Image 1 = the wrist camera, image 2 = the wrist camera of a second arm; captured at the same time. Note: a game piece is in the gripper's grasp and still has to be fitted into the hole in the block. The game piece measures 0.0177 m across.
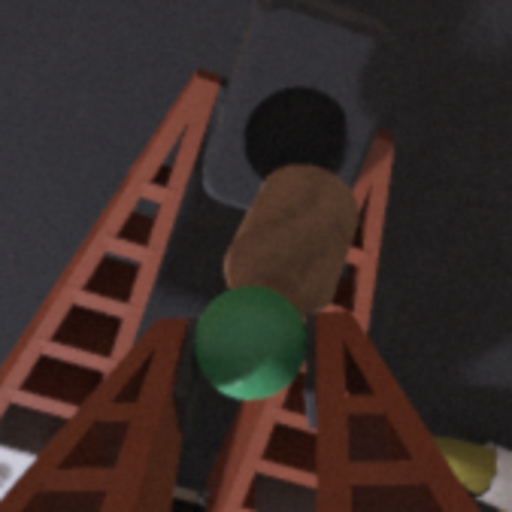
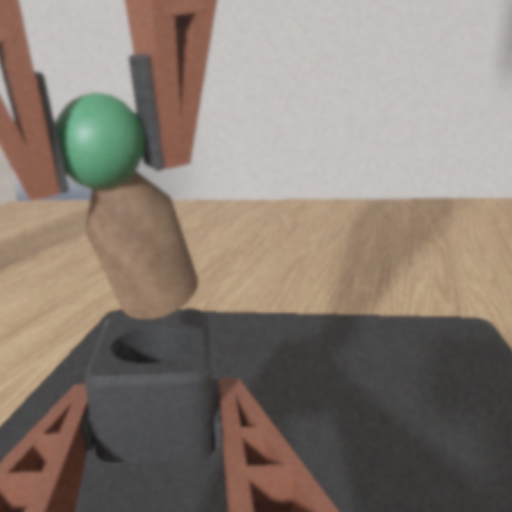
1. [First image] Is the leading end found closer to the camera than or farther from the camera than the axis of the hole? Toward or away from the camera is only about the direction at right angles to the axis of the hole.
farther
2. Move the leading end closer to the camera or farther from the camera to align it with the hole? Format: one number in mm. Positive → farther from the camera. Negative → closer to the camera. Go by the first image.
-7.5
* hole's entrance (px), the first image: (297, 140)
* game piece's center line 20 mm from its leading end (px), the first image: (278, 278)
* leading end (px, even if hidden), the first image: (308, 207)
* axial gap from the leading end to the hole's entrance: 15.5 mm
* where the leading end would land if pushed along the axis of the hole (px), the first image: (301, 179)
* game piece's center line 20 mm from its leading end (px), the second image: (127, 213)
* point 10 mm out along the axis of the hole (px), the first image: (301, 156)
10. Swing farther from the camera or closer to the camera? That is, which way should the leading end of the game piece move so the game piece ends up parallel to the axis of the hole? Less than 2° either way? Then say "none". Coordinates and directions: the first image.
farther
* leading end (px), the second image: (159, 291)
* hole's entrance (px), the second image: (152, 344)
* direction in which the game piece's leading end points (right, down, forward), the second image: [0.30, 0.71, 0.63]
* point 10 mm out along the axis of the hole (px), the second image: (148, 305)
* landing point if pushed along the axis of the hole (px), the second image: (164, 356)
